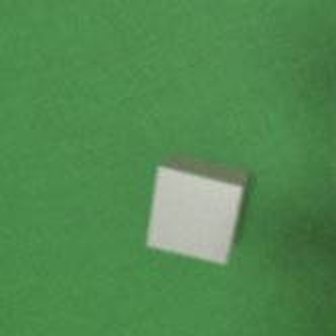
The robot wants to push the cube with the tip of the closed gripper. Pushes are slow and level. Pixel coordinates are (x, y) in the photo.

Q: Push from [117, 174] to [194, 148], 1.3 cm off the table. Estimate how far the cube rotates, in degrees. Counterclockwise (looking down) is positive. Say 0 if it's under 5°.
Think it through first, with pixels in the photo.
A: In the photo, it goes mostly right.
The center of mass is at [200, 206].
The push's line passes above the center of mass.
Pushing right, above the center of mass, turns it clockwise.
Answer: -48
